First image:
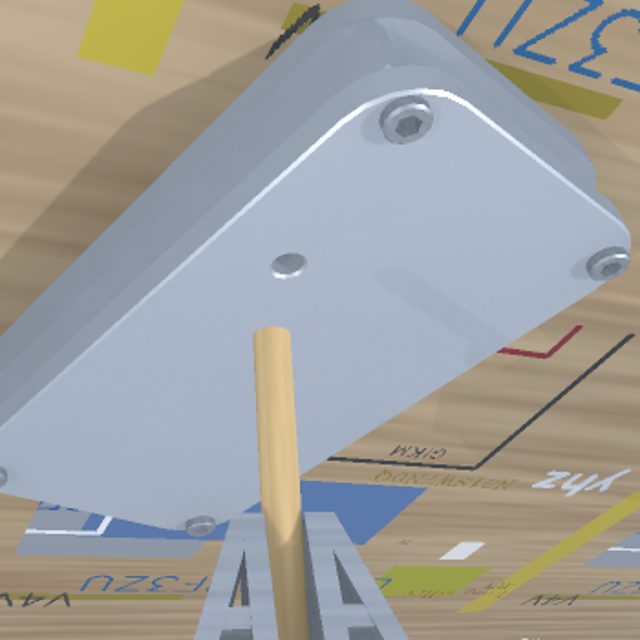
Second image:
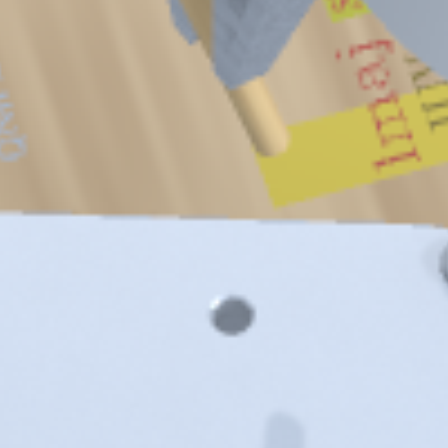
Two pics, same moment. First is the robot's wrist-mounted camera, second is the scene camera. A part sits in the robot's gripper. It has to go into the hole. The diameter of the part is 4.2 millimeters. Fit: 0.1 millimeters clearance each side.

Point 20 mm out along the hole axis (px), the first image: (319, 390)
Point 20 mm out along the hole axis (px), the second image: (230, 227)
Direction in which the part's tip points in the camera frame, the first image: [-0.03, -0.91, 0.41]
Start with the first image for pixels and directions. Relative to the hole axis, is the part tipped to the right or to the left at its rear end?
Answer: Left
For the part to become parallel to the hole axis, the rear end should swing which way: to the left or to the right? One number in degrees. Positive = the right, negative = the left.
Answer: 9
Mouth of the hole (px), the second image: (231, 314)
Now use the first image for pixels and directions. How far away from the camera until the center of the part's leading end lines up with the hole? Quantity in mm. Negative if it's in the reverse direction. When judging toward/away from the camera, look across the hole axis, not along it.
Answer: 11.7
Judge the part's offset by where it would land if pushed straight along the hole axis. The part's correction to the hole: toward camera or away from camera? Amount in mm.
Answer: Away from camera, 11.7 mm.
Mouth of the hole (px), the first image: (288, 265)
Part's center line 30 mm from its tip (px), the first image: (286, 610)
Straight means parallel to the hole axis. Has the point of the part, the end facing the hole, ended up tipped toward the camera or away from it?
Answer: Toward the camera
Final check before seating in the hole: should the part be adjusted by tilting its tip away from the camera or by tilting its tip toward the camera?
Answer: It should be adjusted by tilting its tip 10° away from the camera.
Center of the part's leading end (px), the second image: (271, 139)
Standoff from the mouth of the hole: 18.6 mm
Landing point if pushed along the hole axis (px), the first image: (244, 214)
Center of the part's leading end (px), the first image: (271, 334)
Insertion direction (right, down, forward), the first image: [-0.16, -0.81, 0.57]
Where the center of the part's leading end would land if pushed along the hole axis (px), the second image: (271, 222)
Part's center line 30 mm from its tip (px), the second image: (205, 6)
